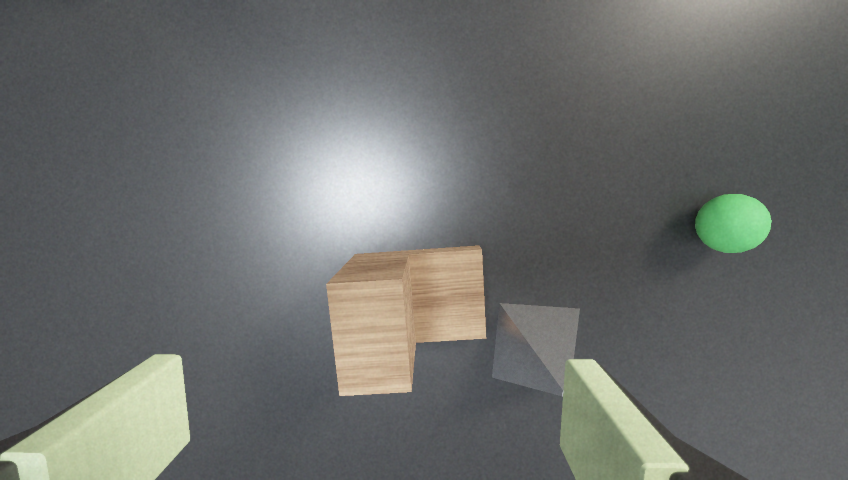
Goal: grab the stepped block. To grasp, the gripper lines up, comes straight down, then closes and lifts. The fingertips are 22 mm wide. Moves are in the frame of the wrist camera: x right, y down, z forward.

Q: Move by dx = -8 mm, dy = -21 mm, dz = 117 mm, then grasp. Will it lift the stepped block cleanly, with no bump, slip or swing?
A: Yes

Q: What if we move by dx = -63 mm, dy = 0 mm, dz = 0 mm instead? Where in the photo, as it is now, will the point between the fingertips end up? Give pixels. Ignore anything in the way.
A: [133, 401]

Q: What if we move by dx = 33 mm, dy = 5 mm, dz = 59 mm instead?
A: [469, 354]

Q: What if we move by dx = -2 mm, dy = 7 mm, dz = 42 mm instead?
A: [383, 373]

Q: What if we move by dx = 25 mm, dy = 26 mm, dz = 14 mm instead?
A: [462, 468]
